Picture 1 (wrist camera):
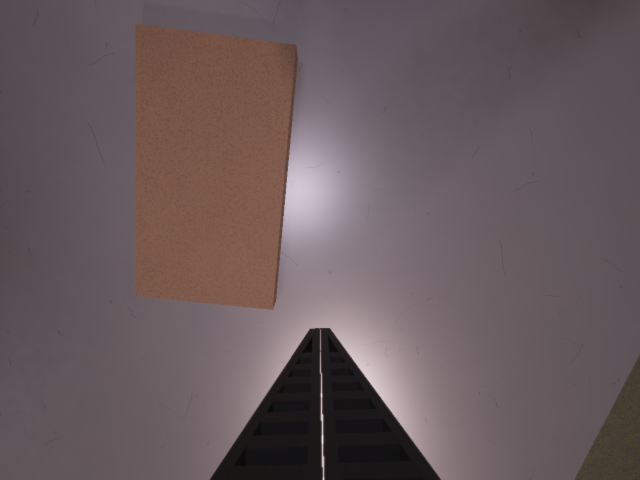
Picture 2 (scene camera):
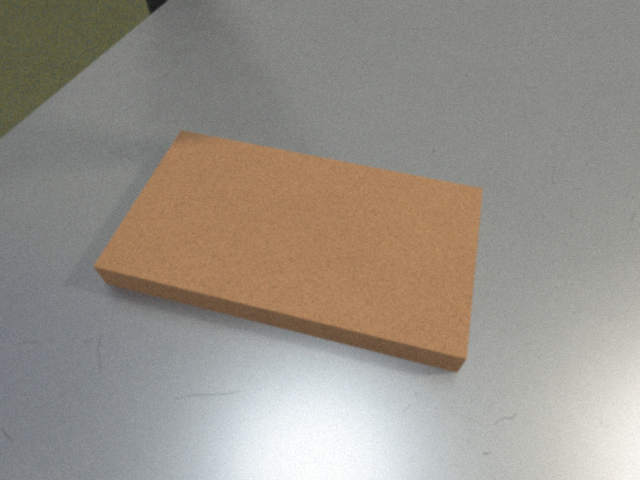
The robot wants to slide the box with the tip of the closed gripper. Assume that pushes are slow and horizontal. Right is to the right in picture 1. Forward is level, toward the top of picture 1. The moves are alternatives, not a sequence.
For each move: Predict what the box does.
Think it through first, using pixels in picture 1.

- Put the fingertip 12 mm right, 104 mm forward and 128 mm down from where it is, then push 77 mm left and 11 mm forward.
Center of mass: (214, 180)
Path: (332, 141) to (238, 126)
Looking along the push, its line passes 45 mm right of the center of mass.
Pushing on the right turns it counterclockwise.
Answer: It slides, and turns counterclockwise by about 15° (seen from above).

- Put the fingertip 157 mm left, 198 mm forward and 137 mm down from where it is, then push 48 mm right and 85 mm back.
Center of mass: (214, 180)
Path: (119, 19) to (189, 132)
Looking along the push, its line passes 2 mm left of the center of mass.
The fingertip meets that side 54° from head-on, so it slides along it, and the force ends up left of the center of mass.
That turns it clockwise.
Answer: It slides, and turns clockwise by about 15° (seen from above).

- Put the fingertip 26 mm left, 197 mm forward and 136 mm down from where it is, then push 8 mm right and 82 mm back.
Center of mass: (214, 180)
Path: (285, 21) to (297, 130)
Looking along the push, its line passes 75 mm left of the center of mass.
Pushing on the left turns it clockwise.
Answer: It slides, and turns clockwise by about 20° (seen from above).

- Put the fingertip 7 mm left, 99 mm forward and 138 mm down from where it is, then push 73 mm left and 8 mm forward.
Center of mass: (214, 180)
Path: (310, 150) to (224, 139)
Looking along the push, its line passes 35 mm right of the center of mass.
Pushing on the right turns it counterclockwise.
Answer: It slides, and turns counterclockwise by about 20° (seen from above).

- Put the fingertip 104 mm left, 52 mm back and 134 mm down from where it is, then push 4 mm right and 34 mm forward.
Center of mass: (214, 180)
Path: (208, 315) to (210, 280)
The line of the push goes through the center of mass.
That leaves almost no lever to turn it.
Answer: It slides along with almost no turn.

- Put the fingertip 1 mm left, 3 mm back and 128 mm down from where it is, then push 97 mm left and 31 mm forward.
Center of mass: (214, 180)
Path: (317, 267) to (206, 233)
Looking along the push, its line passes 46 mm left of the center of mass.
Pushing on the left turns it clockwise.
Answer: It slides, and turns clockwise by about 25° (seen from above).

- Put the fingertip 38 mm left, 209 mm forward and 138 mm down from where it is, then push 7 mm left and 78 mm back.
Center of mass: (214, 180)
Path: (270, 4) to (265, 110)
Looking along the push, its line passes 40 mm left of the center of mass.
Pushing on the left turns it clockwise.
Answer: It slides, and turns clockwise by about 10° (seen from above).

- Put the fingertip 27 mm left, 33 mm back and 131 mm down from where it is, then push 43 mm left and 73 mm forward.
Center of mass: (214, 180)
Path: (289, 297) to (238, 219)
The line of the push goes through the center of mass.
The fingertip meets that side 53° from head-on, so it slides along it, and the force ends up left of the center of mass.
That turns it clockwise.
Answer: It slides, and turns clockwise by about 15° (seen from above).
